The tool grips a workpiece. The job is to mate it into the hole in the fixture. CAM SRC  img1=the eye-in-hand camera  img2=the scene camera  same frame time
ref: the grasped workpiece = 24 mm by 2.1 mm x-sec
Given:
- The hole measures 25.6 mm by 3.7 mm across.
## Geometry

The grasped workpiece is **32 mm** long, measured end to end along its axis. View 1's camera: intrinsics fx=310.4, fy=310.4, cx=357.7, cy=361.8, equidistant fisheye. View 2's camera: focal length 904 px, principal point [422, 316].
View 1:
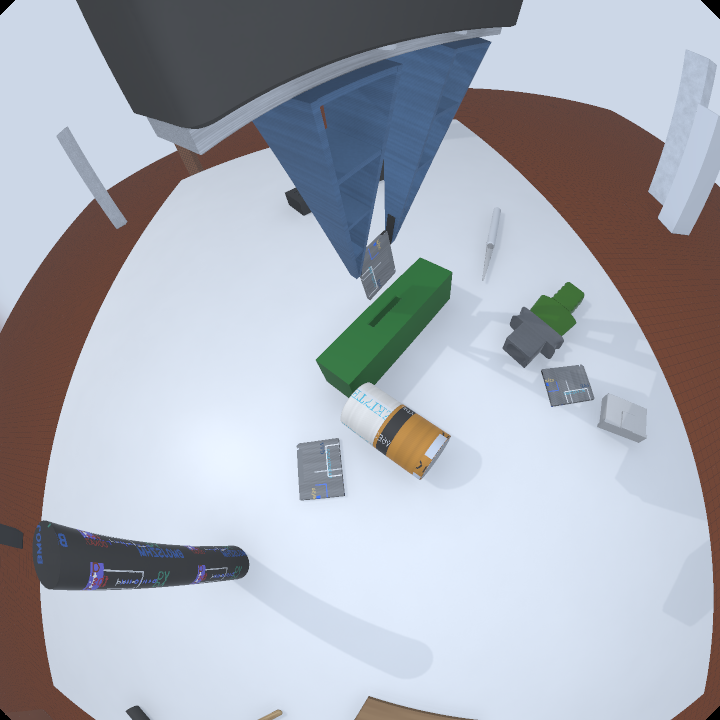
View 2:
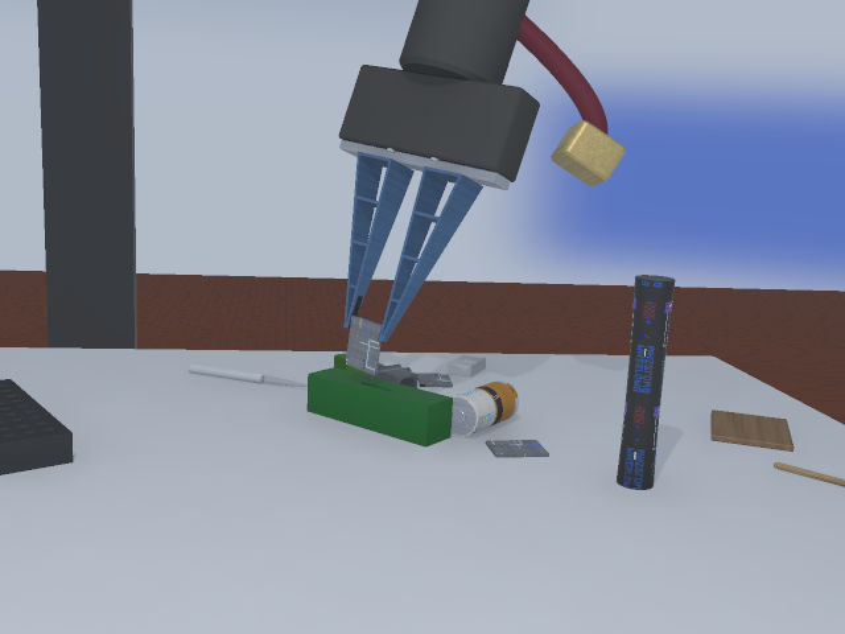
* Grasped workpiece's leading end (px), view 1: [382, 285]
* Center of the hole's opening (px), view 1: [385, 310]
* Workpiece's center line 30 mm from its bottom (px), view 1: [371, 247]
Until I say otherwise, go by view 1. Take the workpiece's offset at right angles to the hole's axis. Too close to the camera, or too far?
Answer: Too far.
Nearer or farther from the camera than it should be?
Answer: farther
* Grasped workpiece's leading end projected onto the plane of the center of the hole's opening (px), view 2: [360, 386]
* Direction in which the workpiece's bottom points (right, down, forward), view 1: [0.23, 0.42, 0.88]
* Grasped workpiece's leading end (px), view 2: [361, 369]
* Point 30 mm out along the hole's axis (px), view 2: [378, 339]
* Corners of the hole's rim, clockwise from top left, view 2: [359, 382], [363, 381], [394, 390], [390, 391]
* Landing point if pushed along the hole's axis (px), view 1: [383, 297]
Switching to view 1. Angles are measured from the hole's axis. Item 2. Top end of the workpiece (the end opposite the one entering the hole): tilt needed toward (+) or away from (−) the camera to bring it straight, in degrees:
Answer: -5°
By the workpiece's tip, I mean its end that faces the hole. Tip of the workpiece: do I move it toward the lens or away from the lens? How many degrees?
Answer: Toward the lens, 5°
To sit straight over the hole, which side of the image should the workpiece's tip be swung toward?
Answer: Left
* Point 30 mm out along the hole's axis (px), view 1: [379, 271]
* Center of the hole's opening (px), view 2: [376, 386]
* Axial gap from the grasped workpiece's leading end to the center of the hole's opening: 10 mm
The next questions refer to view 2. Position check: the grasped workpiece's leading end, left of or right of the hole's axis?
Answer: Left
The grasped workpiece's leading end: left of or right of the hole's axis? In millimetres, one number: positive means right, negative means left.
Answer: -10
